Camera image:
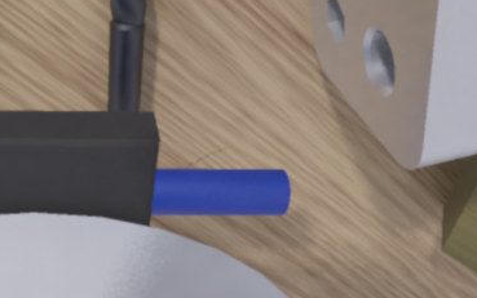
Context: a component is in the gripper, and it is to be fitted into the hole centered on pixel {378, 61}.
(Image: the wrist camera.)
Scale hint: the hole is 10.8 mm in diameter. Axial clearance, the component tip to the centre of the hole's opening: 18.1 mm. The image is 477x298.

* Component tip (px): [281, 192]
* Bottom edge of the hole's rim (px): [385, 91]
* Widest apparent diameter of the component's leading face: 46 px
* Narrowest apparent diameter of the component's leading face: 18 px
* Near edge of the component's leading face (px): [290, 193]
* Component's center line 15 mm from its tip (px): [213, 192]
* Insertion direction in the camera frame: [0.96, -0.25, -0.14]
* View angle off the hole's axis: 69°
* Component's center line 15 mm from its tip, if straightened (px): [213, 208]
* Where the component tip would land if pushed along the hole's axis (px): [366, 171]
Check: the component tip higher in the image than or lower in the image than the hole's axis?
Lower
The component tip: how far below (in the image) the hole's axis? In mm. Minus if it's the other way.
+20.1
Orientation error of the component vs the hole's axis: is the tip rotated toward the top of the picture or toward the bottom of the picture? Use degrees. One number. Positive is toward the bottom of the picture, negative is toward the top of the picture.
+15
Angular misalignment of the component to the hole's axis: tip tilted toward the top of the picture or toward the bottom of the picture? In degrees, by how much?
15° down
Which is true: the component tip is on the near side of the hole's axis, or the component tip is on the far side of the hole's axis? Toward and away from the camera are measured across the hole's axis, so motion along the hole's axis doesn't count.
Far side
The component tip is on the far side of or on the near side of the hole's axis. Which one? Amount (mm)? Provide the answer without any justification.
20.5 mm to the far side
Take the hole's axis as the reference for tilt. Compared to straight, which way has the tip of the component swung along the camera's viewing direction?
Away from the camera
